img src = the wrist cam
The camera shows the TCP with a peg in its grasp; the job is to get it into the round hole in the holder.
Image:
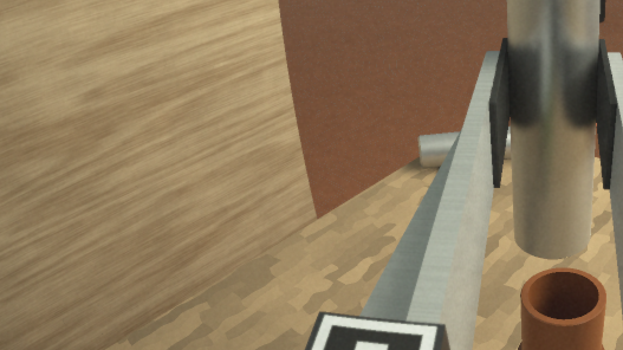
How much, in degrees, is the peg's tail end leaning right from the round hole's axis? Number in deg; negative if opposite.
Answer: -1
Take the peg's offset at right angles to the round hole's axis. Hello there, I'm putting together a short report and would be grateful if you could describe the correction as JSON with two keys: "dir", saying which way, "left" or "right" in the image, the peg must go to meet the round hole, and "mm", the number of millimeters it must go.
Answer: {"dir": "right", "mm": 4.3}
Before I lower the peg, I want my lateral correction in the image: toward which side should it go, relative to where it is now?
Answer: The right.
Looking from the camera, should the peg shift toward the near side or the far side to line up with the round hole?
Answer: Far side
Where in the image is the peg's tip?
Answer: (552, 237)
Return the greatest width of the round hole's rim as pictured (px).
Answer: 71 px
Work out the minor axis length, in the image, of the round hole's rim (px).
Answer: 47 px
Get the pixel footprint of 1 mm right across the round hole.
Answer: 2.8
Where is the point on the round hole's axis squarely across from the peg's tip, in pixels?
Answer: (565, 233)
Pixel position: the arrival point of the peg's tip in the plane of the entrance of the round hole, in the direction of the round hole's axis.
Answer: (551, 299)
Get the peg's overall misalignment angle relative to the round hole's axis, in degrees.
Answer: 1°
